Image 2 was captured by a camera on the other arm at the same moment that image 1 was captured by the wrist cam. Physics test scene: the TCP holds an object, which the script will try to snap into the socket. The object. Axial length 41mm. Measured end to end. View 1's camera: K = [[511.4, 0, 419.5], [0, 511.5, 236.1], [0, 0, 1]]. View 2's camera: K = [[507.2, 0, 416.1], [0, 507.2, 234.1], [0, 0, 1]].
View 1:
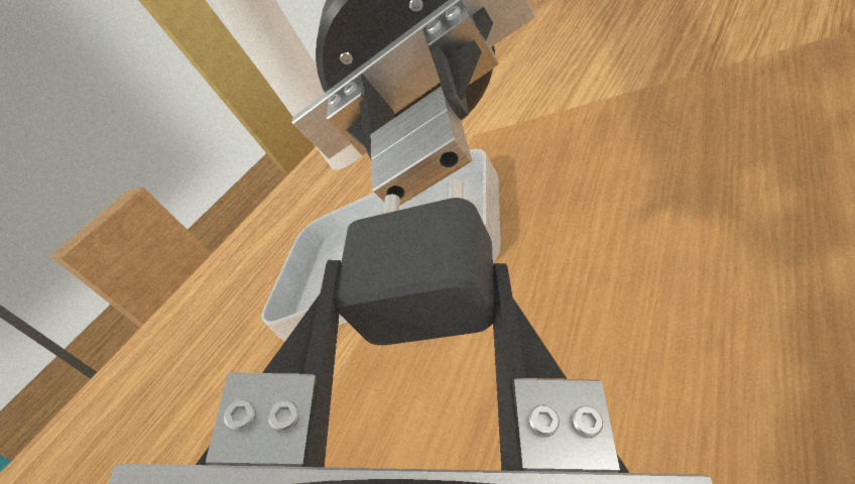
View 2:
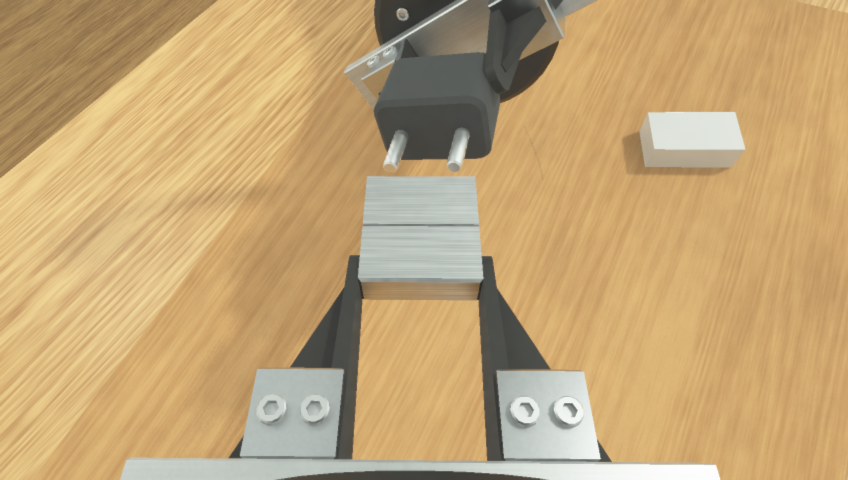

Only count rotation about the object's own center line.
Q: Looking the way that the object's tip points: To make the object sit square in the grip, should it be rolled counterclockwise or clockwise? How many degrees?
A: clockwise, 23°
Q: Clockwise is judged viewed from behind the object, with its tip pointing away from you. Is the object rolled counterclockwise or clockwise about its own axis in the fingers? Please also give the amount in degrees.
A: counterclockwise, 23°
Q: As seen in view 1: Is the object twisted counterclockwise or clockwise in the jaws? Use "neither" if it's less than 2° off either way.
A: counterclockwise
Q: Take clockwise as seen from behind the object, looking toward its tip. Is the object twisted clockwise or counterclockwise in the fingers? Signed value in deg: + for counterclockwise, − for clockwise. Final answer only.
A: 23
